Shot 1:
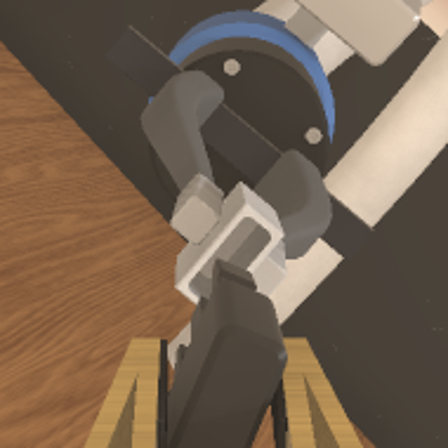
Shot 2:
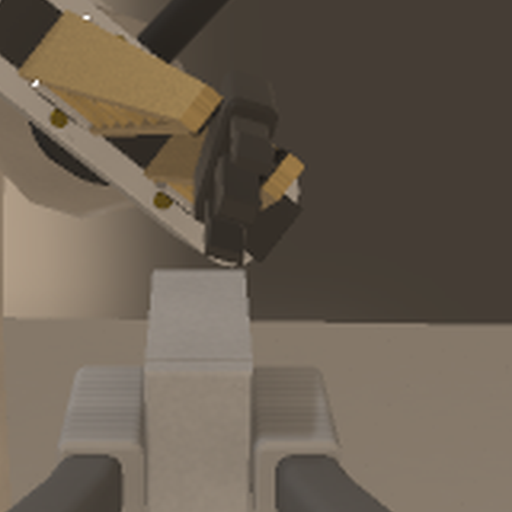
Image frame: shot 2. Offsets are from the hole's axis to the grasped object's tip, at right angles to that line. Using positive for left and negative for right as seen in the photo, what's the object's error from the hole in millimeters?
-6.2 mm

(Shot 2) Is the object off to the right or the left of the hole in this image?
The right

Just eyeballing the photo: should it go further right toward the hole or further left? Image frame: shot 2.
It should go further left.
